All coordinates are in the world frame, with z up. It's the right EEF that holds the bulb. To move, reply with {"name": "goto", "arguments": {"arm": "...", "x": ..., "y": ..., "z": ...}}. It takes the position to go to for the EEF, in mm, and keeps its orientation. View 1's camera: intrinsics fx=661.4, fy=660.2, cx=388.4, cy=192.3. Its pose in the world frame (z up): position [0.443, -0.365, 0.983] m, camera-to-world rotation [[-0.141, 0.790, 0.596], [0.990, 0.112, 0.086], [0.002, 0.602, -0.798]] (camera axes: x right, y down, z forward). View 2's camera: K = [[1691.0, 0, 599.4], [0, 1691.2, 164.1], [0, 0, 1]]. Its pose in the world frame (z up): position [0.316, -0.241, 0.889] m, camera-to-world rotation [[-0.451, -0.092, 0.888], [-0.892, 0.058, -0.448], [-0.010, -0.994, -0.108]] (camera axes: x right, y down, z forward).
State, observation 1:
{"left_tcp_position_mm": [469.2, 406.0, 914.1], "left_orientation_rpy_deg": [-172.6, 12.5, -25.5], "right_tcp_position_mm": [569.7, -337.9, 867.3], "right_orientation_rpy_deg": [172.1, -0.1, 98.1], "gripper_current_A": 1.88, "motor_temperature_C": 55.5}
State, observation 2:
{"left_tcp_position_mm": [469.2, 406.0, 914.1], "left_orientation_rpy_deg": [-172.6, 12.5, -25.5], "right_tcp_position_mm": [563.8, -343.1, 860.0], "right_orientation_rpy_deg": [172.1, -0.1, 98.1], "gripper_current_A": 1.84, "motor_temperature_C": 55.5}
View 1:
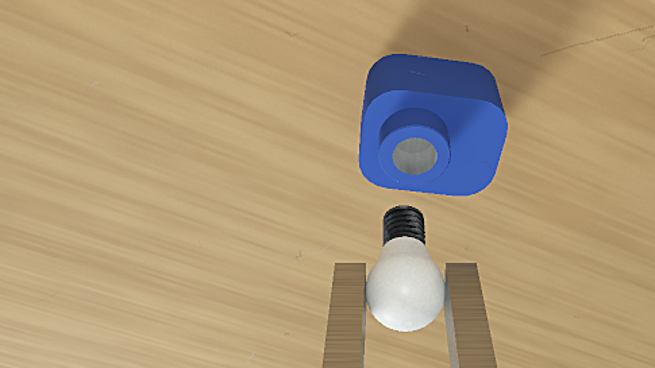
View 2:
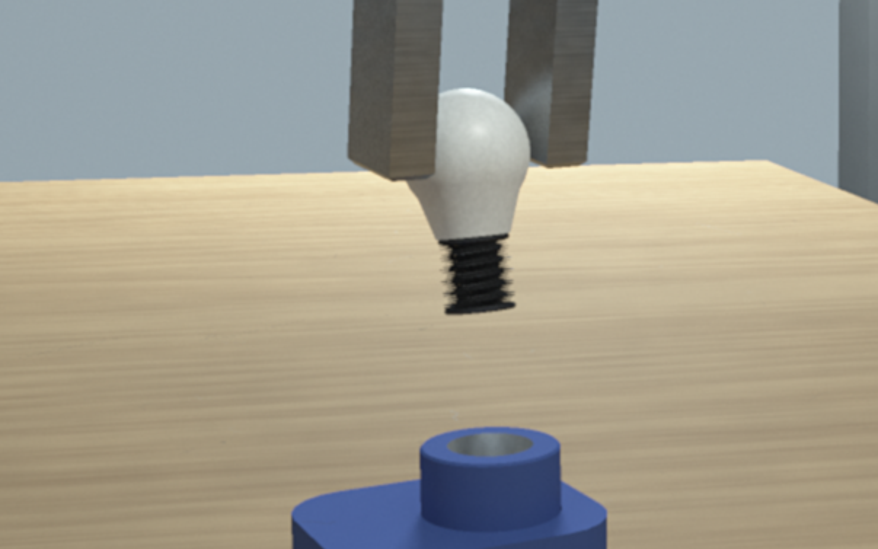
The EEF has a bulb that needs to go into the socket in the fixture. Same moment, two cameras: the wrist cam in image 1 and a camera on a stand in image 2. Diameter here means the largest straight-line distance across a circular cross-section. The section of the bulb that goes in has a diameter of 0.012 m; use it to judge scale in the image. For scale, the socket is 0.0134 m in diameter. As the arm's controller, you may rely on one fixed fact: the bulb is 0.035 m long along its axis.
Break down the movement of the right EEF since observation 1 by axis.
[-5.9, -5.2, -7.3]
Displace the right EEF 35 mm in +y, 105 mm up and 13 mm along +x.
{"name": "goto", "arguments": {"arm": "right", "x": 576.8, "y": -308.1, "z": 965.0}}
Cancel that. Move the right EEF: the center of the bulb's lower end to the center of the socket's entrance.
{"name": "goto", "arguments": {"arm": "right", "x": 555.1, "y": -340.7, "z": 840.7}}
